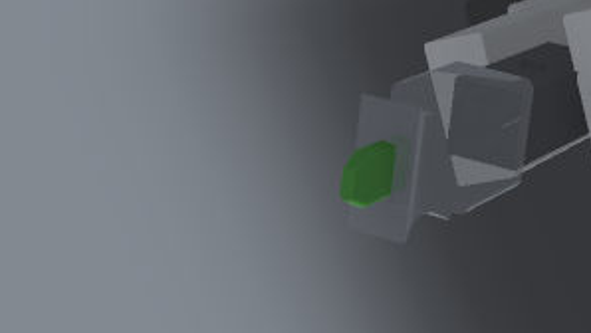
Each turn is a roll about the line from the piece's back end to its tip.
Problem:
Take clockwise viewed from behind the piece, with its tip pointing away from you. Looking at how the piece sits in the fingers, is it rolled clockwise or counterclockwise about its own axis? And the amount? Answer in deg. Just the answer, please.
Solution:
Counterclockwise, 23°
